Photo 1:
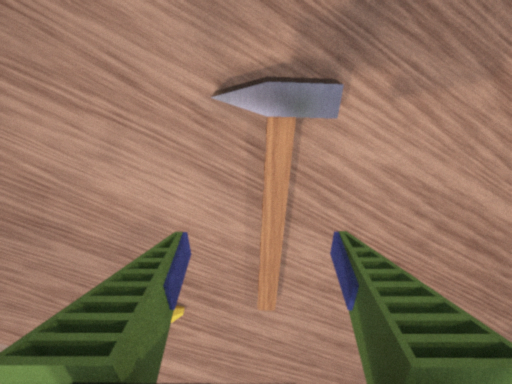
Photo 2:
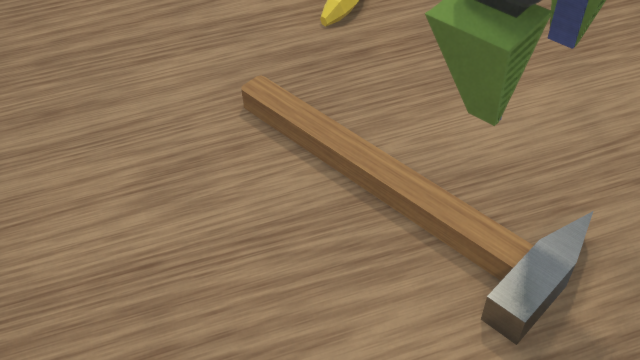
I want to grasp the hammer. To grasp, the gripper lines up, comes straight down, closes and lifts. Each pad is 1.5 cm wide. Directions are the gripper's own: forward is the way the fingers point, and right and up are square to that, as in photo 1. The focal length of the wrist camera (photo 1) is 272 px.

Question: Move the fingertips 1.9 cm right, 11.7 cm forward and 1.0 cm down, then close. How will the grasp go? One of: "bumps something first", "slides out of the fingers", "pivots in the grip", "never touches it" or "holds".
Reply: holds

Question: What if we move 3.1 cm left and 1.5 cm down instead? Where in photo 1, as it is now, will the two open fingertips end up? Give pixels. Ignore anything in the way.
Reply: (134, 264) and (267, 264)

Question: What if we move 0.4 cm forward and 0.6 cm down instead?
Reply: (192, 245) and (327, 245)

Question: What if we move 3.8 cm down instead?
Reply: (199, 293) and (322, 293)

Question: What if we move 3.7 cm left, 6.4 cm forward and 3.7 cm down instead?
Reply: (166, 222) and (257, 222)
